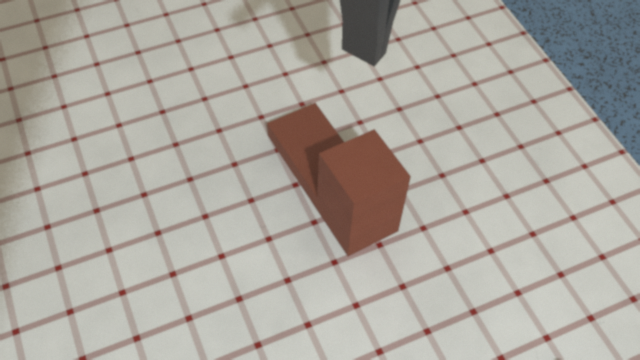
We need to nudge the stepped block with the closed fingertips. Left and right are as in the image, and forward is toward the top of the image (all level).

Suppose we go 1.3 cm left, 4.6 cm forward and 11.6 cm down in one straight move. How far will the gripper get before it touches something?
About 11.9 cm
